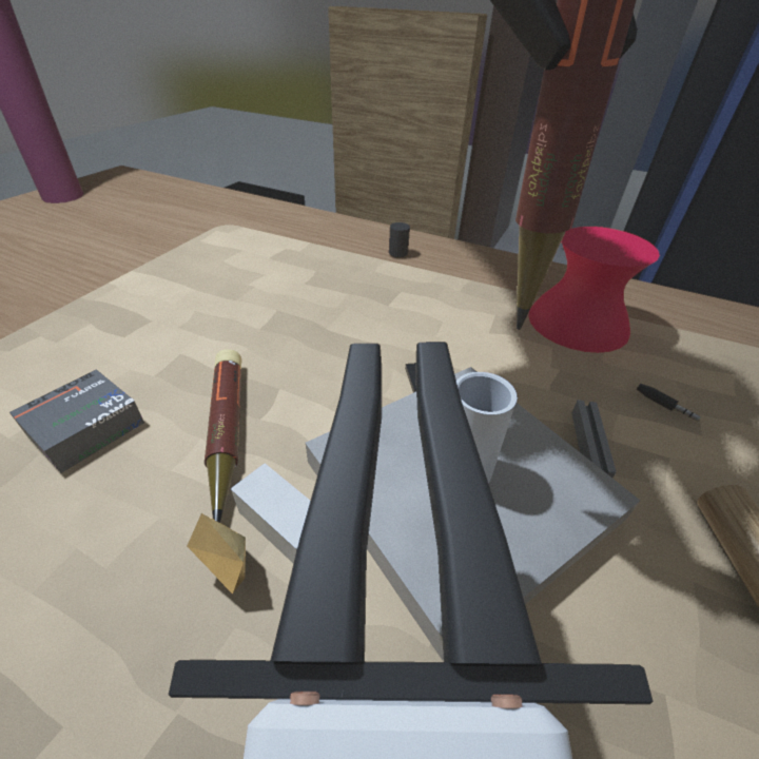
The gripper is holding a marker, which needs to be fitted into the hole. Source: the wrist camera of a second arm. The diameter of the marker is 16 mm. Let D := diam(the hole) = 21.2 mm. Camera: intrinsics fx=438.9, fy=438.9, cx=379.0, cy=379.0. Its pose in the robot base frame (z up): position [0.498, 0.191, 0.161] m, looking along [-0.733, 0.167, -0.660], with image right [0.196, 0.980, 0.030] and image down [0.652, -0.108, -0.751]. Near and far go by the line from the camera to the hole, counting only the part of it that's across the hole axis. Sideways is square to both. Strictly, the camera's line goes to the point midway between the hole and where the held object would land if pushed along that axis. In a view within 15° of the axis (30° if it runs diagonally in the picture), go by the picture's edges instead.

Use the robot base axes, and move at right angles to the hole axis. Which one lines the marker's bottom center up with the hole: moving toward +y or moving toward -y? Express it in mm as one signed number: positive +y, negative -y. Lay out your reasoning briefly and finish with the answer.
Move to the right ≈ -5.7 mm, along [0.53, 0.85, 0.00]
Move away from the viewer ≈ 0.8 mm, along [-0.85, 0.53, 0.00]
y: -5.7 × 0.85 + 0.8 × 0.53 = -4.4 mm
=> -4.4
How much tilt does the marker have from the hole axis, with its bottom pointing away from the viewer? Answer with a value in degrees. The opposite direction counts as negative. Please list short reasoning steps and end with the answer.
Bottom at x=518, y=328
50 mm back along its center line: x=554, y=178
If it were straight, that would be at x=562, y=177
The difference has a component of 1.9 px toward the viewer
At about 1.06 px/mm, that's 1.9 / 1.06 = 1.8 mm
Its top leans asin(1.8 / 50) = 2° that way, so its bottom points away from the viewer
=> 2
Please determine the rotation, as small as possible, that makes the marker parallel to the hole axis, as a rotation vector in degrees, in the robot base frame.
[-3, 0, 0]
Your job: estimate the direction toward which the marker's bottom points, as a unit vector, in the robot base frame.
[-0.01, 0.05, -1.00]
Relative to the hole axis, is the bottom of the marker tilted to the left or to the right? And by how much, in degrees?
2° right
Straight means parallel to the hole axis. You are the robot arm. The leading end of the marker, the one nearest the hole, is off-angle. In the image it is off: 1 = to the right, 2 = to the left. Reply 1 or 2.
1
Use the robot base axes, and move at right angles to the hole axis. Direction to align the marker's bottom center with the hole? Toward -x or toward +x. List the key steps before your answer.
Move to the right ≈ -5.7 mm, along [0.53, 0.85, 0.00]
Move away from the viewer ≈ 0.8 mm, along [-0.85, 0.53, 0.00]
x: -5.7 × 0.53 + 0.8 × -0.85 = -3.7 mm
=> -x
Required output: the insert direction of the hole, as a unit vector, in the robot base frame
[0.00, 0.00, -1.00]
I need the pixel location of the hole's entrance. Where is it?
x=485, y=391
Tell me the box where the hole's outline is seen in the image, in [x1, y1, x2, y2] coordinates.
[458, 374, 511, 410]
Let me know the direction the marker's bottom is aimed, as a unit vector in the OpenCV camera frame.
[0.02, 0.74, 0.67]
